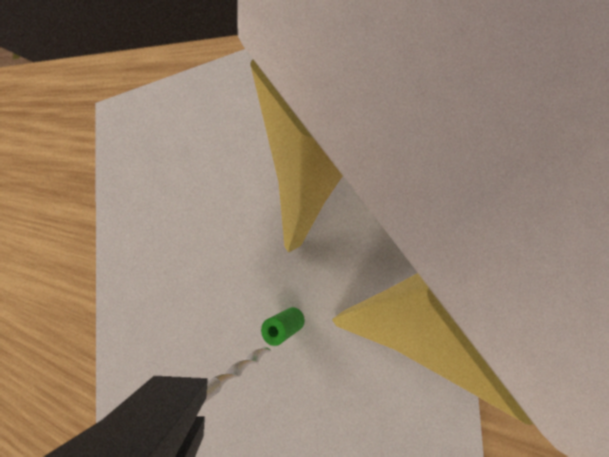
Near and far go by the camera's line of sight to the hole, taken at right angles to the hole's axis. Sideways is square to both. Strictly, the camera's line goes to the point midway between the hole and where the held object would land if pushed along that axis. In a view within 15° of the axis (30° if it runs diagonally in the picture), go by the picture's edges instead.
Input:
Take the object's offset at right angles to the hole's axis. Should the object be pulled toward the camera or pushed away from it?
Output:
pulled
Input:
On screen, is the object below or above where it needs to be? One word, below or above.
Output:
below
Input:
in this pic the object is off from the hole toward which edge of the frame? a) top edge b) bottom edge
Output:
b
